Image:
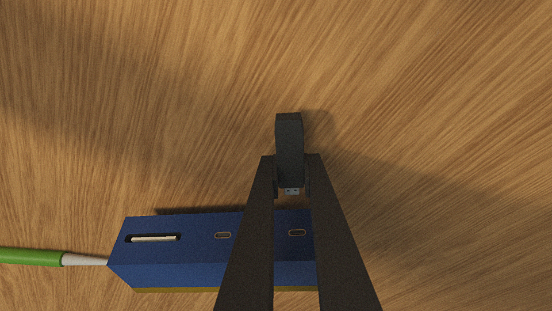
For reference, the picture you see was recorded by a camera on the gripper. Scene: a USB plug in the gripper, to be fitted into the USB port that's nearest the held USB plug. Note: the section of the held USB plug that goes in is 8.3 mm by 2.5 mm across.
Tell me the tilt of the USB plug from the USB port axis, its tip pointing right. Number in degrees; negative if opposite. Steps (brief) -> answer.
Tip at (291, 193)
30 mm back along its center line: (289, 147)
If it were straight, that would be at (284, 154)
The difference has a component of 6.5 px right
At about 2.17 px/mm, that's 6.5 / 2.17 = 3.0 mm
Its back end leans asin(3.0 / 30) = 6° that way, so its tip points left
Answer: -6
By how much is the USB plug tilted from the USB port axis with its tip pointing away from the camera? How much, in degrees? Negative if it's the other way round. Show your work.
If it were straight, the USB plug would be seen about 37° from end-on
It's seen about 44° from end-on
Its back end leans 44 - 37 = 7° farther from the camera, so its tip points closer to the camera
Answer: -7
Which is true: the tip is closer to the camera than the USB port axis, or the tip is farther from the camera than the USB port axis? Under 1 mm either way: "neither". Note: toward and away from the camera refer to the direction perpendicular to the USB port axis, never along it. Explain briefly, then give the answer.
Tip at (291, 193), USB port at (297, 232)
Gap along the axis ≈ 25.7 mm
Pushed straight in, it lands at (296, 220)
Its miss has a component of 12.3 px farther from the camera
Scale that way ≈ 1.54 px/mm
Offset = 12.3 / 1.54 = 8.0 mm
Answer: farther
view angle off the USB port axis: 31°
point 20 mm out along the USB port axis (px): (293, 212)
